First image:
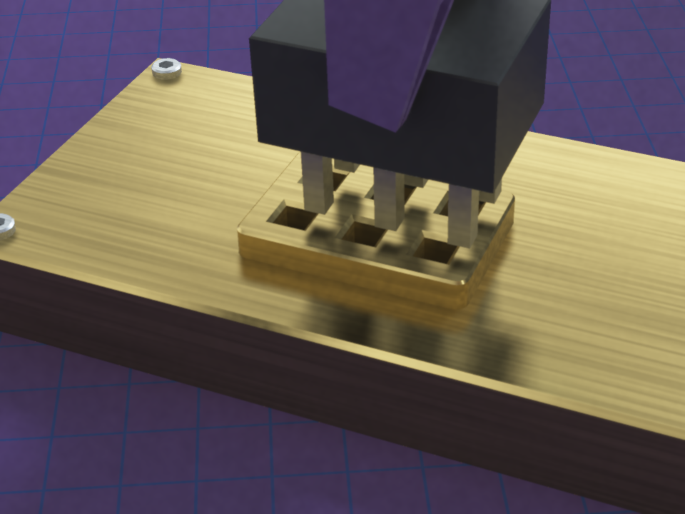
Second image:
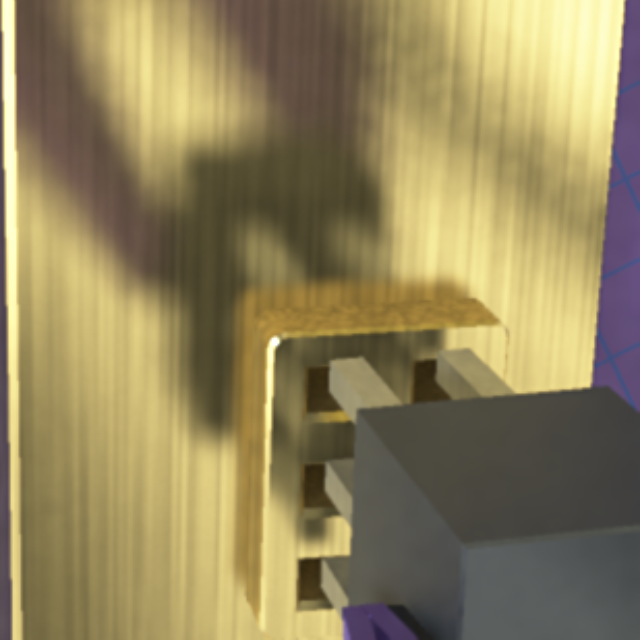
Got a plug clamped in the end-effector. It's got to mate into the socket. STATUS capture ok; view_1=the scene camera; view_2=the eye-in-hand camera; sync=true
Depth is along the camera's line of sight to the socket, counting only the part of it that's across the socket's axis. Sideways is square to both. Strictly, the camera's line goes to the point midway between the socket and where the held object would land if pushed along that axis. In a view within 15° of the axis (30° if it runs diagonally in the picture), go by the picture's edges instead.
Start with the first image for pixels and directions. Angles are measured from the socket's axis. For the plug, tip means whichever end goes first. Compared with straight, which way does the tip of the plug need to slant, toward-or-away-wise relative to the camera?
Toward the camera
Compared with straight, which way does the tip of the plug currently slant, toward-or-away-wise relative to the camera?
Away from the camera
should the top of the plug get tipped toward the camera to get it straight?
no
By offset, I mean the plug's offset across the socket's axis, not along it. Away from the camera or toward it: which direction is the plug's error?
Toward the camera.
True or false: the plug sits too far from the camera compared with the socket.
False
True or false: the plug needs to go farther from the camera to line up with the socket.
True
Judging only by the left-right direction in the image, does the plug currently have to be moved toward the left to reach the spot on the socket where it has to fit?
Yes
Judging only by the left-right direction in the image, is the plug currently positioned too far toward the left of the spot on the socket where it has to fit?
No
